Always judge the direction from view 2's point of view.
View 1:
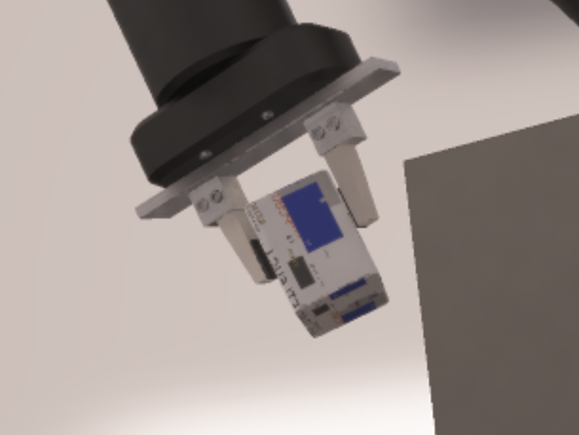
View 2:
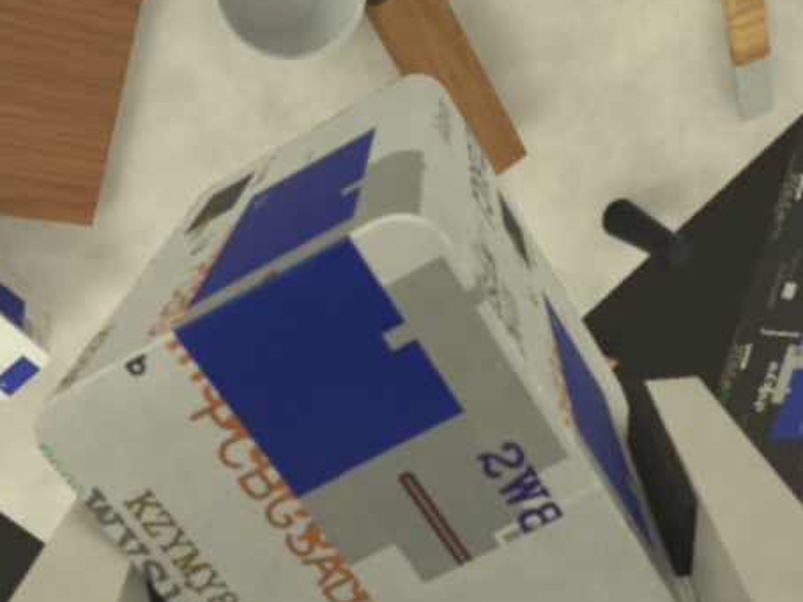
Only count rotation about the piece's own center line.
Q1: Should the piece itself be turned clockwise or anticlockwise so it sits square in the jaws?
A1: clockwise
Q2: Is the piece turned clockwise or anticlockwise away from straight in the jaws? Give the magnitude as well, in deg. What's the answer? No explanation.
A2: 27° anticlockwise
